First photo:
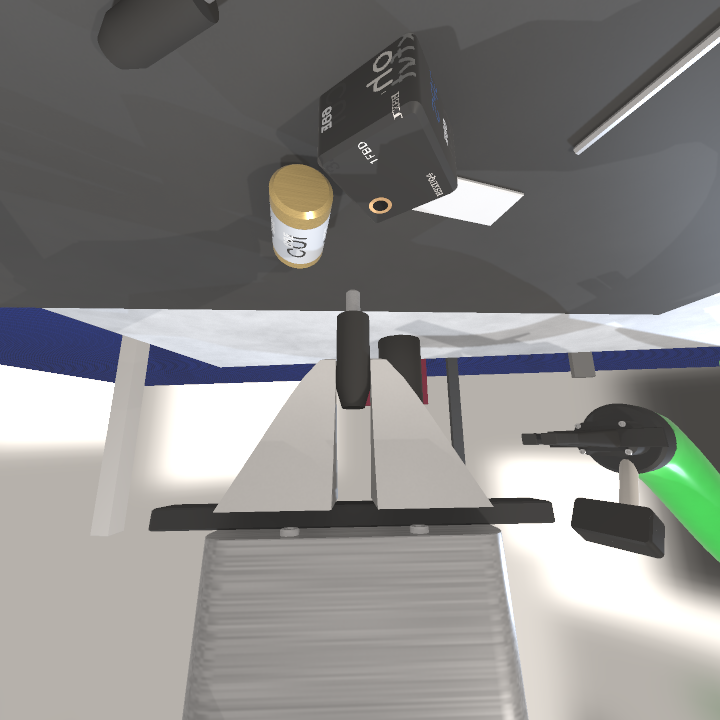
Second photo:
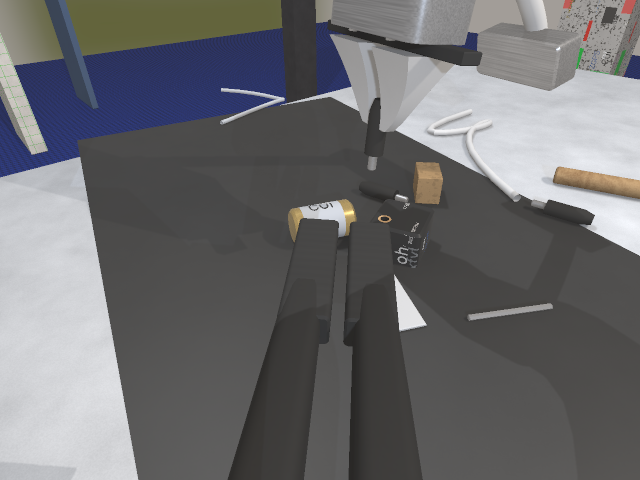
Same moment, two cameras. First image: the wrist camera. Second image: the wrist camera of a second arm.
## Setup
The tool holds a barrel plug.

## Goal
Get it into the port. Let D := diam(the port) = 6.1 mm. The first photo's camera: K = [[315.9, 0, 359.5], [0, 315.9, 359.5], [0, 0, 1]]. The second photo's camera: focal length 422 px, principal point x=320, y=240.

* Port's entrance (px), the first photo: x=380, y=205
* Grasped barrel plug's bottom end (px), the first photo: x=353, y=292
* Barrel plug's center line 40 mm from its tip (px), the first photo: x=353, y=393
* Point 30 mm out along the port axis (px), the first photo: x=382, y=275
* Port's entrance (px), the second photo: x=384, y=218
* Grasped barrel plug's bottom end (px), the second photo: x=371, y=169
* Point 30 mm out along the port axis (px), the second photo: x=388, y=179
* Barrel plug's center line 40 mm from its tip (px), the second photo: x=380, y=107
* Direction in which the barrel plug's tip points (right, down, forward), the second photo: [-0.07, 0.84, 0.53]
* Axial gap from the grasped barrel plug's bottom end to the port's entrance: 34.1 mm
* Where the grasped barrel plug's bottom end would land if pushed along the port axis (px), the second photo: x=368, y=214
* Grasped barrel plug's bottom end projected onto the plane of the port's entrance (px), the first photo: x=352, y=215

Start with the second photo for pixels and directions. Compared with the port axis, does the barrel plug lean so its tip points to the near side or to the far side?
Near side

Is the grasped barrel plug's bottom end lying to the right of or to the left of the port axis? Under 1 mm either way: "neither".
Left

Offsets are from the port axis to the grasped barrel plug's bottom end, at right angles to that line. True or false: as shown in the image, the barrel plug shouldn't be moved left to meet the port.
True

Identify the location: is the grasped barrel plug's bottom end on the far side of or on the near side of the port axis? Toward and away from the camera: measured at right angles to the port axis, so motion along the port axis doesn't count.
Far side

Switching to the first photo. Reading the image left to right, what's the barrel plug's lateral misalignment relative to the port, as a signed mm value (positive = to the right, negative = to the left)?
-11.2 mm

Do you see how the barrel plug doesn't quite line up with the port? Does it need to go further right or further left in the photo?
It needs to go further right.
